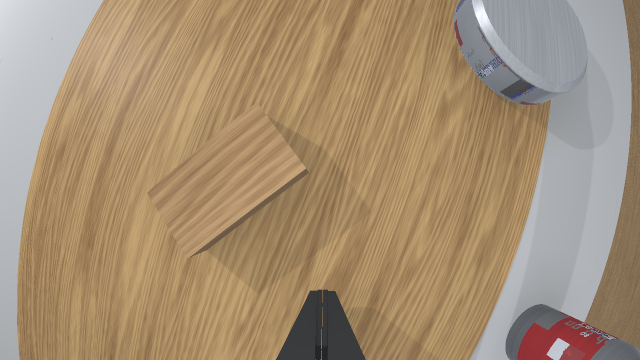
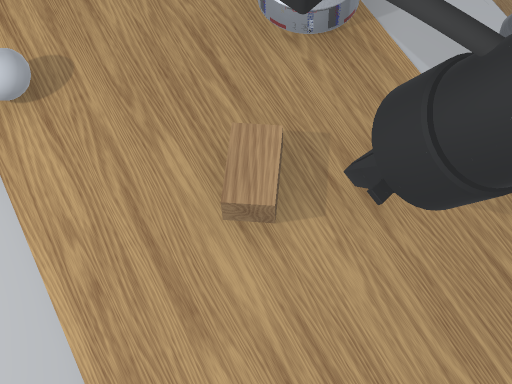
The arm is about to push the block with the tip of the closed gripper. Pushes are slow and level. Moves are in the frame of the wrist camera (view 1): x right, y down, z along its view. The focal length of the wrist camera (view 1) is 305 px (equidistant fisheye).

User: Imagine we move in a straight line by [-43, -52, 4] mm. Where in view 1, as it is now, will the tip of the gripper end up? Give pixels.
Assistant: [230, 186]

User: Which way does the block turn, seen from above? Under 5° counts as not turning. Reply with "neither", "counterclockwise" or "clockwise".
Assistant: neither
